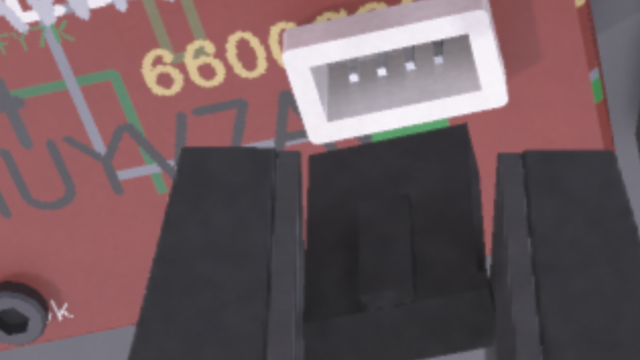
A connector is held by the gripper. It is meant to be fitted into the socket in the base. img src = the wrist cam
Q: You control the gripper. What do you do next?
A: It's lined up and straight, so guide it straight in.
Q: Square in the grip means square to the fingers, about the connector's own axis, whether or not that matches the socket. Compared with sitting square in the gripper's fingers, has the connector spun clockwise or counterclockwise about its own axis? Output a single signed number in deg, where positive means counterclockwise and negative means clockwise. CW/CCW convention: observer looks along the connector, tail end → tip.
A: 14
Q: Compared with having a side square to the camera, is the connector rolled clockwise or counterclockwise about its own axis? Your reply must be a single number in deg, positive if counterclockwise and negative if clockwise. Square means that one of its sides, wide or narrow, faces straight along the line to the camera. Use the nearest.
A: 13
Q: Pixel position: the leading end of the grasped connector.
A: (394, 161)
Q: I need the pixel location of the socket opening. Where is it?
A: (396, 78)
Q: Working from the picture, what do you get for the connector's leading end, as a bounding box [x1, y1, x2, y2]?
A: [308, 120, 479, 201]
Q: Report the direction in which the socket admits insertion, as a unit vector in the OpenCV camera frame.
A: [-0.04, -0.72, 0.70]
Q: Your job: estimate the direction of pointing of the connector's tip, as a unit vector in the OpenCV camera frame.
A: [-0.04, -0.71, 0.70]
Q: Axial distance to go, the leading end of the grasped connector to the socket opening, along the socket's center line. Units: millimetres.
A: 12 mm
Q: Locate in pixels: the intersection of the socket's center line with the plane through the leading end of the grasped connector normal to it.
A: (398, 159)
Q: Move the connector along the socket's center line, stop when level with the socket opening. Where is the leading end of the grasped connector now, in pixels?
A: (392, 80)
